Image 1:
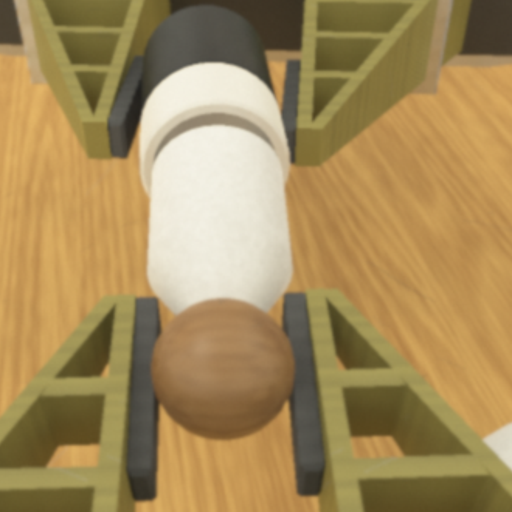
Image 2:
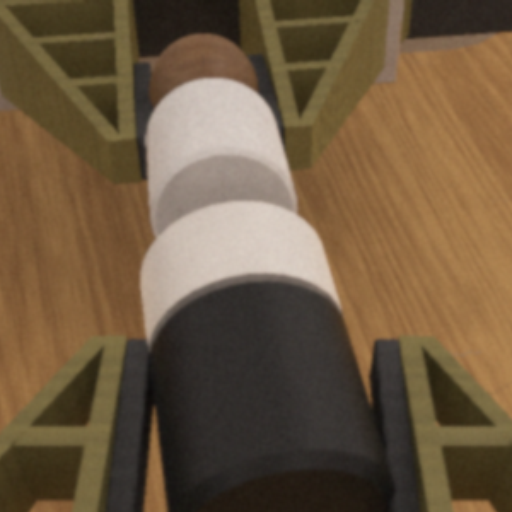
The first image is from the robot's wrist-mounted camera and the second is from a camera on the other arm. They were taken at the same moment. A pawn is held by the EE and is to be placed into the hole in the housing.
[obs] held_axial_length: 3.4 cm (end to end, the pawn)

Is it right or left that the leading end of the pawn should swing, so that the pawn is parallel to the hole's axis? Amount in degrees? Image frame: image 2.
right, 1°
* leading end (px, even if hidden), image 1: (217, 176)
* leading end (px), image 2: (224, 217)
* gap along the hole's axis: 5.4 mm
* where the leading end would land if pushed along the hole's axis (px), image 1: (214, 152)
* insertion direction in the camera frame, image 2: [0.16, 0.79, -0.60]
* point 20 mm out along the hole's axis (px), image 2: (207, 150)
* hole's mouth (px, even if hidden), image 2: (233, 272)
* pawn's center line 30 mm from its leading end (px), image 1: (223, 390)

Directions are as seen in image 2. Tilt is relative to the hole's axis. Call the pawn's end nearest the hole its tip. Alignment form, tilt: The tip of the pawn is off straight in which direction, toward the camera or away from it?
The tip is off straight by 8° toward the camera.
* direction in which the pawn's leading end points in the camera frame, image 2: [0.12, 0.71, -0.70]
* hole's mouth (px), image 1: (215, 170)
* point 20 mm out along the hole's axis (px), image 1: (226, 273)

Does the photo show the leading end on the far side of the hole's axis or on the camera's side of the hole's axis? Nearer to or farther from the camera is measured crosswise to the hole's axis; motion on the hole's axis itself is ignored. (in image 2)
camera's side

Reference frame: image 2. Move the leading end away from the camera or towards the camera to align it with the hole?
away
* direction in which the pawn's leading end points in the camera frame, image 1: [-0.03, -0.78, 0.62]
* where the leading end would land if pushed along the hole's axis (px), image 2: (232, 254)
